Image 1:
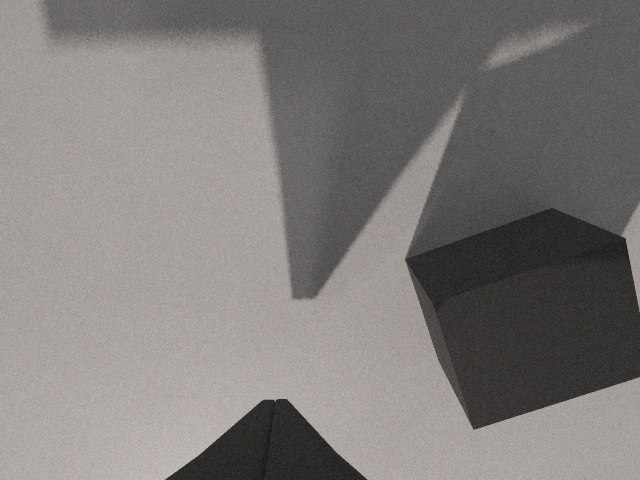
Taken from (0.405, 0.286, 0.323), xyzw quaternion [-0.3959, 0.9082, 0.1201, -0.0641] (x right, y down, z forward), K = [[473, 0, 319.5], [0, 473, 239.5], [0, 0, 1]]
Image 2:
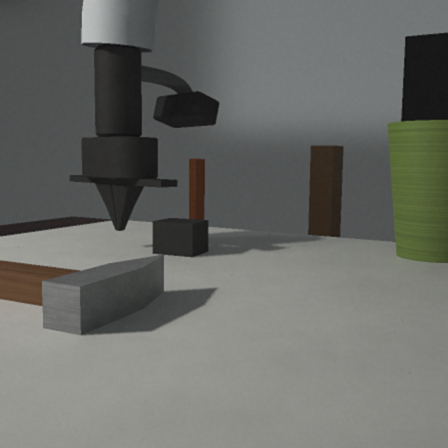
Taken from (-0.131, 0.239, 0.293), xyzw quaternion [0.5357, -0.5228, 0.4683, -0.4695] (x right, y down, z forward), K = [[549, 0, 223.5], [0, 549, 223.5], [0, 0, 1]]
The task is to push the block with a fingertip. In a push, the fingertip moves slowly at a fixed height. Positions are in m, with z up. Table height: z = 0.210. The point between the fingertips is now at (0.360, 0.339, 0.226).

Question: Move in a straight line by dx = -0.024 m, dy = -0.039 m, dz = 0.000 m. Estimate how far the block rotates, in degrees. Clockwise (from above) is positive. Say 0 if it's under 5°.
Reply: -18
